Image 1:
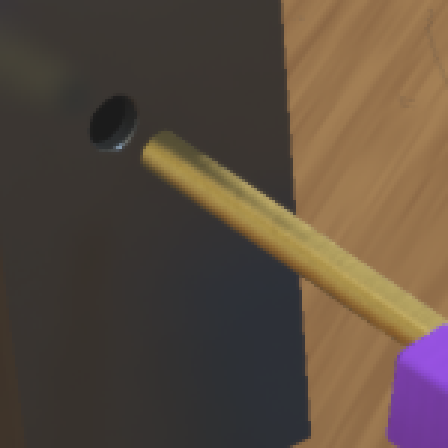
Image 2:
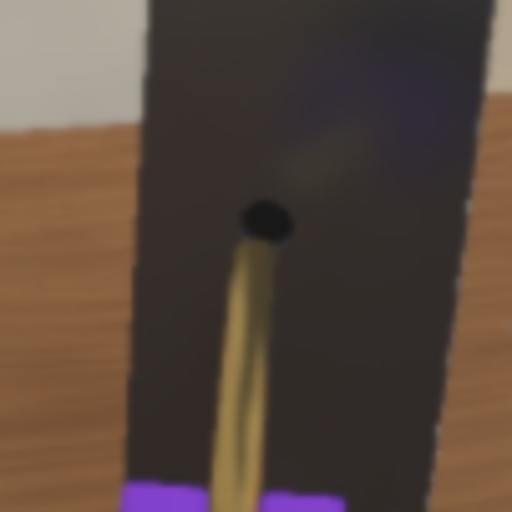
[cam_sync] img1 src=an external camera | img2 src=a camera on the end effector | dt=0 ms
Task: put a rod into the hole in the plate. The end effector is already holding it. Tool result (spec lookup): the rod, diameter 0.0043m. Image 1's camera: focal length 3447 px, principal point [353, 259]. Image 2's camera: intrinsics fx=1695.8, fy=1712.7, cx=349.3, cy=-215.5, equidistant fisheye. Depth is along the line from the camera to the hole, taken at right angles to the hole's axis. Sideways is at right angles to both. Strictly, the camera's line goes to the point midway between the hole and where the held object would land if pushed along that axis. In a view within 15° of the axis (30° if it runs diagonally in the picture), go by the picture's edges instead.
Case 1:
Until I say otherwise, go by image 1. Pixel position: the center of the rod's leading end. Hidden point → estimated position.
[156, 149]
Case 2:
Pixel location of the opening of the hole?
[114, 123]
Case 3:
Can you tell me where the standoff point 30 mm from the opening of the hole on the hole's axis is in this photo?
[310, 246]
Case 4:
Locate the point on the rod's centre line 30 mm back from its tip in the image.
[389, 308]
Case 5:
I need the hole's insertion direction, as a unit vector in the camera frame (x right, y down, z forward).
[-0.64, -0.40, 0.66]
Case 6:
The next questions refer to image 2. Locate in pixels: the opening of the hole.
[266, 225]
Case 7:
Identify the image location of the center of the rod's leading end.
[254, 254]
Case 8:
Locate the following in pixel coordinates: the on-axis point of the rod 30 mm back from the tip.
[237, 465]
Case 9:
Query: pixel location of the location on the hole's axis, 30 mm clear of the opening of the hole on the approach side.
[209, 370]
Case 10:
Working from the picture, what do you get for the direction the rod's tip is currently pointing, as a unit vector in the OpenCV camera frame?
[0.01, -0.40, 0.92]
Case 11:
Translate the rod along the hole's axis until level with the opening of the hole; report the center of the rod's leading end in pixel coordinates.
[266, 225]
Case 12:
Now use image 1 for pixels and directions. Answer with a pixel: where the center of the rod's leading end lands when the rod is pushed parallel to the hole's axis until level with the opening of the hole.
[114, 122]
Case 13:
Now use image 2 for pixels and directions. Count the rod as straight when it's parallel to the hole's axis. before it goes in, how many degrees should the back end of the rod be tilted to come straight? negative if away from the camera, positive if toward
+9°
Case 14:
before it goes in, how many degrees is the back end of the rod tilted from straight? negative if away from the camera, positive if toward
-9°
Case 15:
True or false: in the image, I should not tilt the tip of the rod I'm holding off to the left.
True
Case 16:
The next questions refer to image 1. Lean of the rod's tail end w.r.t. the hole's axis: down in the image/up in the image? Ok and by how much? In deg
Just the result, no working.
Down, 2°
